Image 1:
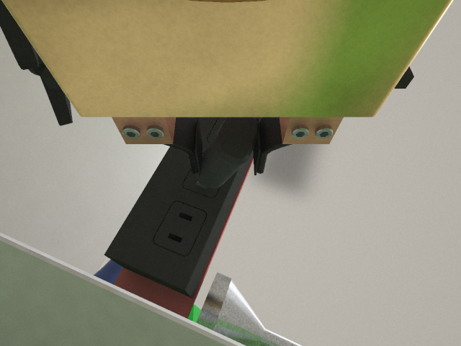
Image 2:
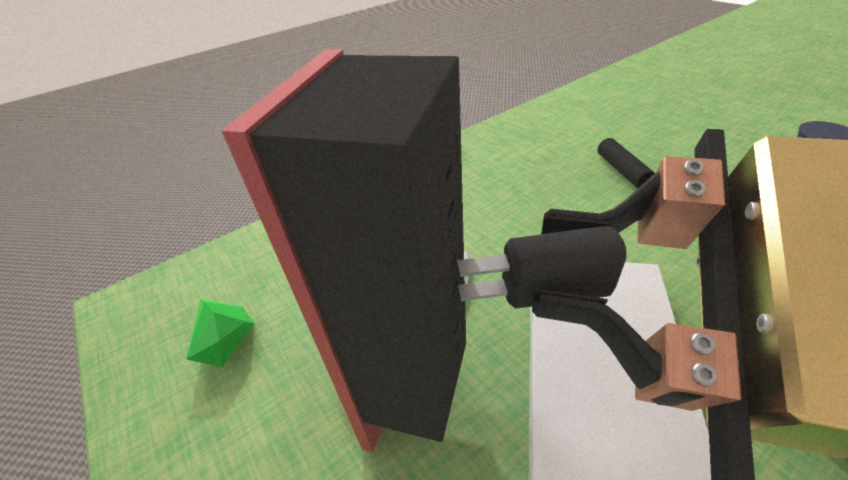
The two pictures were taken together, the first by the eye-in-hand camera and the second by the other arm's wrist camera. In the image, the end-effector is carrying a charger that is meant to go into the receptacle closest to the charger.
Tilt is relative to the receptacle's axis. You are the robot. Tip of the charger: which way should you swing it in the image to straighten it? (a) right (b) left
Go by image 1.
a
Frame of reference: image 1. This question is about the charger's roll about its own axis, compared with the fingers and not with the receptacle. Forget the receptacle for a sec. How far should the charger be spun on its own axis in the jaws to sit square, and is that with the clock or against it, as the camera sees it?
21.8 degrees against the clock
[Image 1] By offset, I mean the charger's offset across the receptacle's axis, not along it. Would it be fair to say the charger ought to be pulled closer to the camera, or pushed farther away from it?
pushed
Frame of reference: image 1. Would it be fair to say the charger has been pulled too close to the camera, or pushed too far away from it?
pulled
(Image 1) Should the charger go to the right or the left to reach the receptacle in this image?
The right
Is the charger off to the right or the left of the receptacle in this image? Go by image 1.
The left
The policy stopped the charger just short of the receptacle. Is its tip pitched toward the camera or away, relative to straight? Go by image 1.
Its tip is pitched away from the camera.
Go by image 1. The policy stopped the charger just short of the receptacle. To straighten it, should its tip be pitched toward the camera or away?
Its tip should be pitched toward the camera.
